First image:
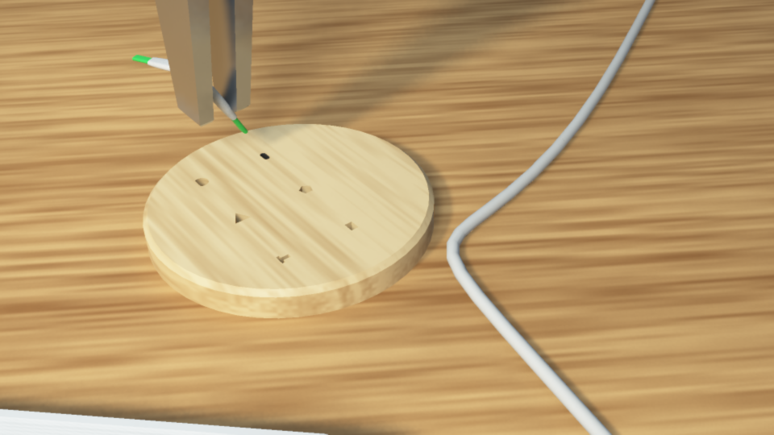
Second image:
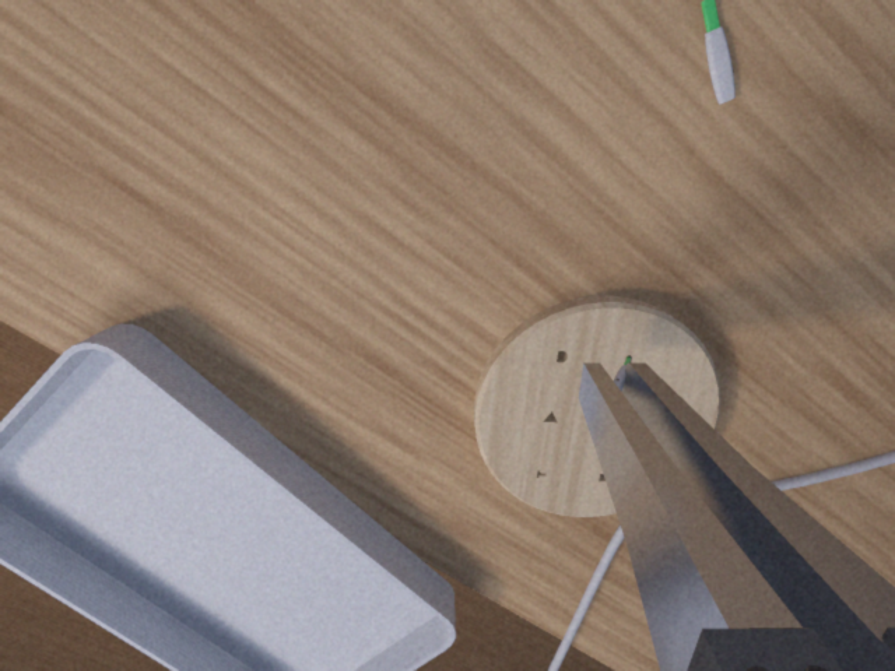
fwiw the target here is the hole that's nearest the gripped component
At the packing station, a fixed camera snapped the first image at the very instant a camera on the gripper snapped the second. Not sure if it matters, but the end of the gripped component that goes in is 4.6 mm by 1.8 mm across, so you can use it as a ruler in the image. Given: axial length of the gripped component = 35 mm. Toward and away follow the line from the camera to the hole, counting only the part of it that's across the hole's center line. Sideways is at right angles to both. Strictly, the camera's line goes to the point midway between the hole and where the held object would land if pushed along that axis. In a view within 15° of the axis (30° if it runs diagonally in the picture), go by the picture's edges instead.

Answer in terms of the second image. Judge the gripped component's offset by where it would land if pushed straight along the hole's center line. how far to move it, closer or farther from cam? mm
farther, 7 mm
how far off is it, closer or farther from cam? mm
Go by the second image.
closer, 7 mm
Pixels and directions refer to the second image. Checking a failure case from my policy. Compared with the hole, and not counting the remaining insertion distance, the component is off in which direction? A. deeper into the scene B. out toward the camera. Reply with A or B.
B
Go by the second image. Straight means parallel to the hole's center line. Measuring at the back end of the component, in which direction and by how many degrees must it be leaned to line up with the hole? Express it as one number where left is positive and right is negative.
-21.2°
